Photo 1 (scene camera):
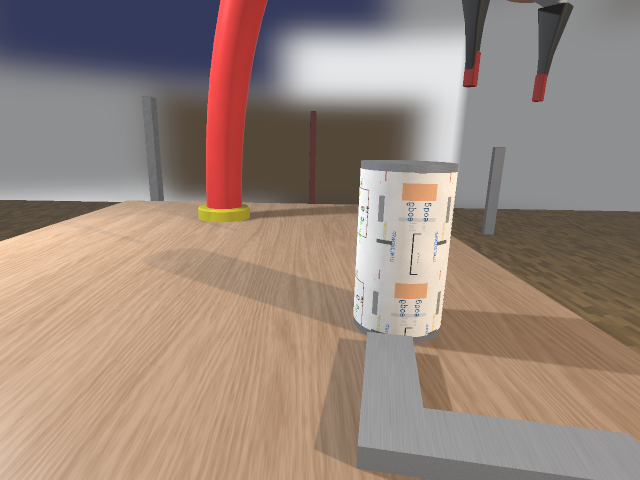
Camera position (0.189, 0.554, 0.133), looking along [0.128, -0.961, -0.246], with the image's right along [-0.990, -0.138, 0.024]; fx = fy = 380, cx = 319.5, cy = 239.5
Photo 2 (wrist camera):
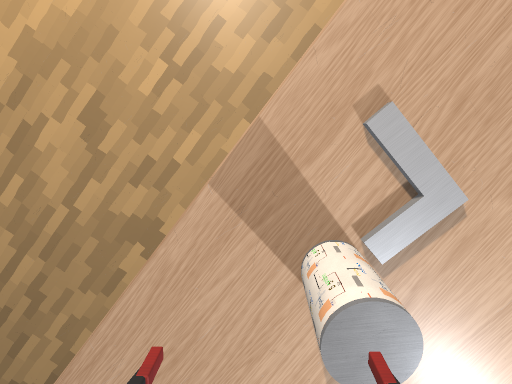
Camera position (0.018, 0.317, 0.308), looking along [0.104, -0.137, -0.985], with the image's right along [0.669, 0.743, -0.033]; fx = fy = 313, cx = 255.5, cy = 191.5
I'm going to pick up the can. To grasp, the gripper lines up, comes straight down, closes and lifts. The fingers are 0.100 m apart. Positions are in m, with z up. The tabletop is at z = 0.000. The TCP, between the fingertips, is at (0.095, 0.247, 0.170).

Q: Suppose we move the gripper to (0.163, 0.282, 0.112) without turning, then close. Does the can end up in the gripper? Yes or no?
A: Yes

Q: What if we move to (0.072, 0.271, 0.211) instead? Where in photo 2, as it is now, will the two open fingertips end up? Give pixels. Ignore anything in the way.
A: (128, 345) and (421, 352)
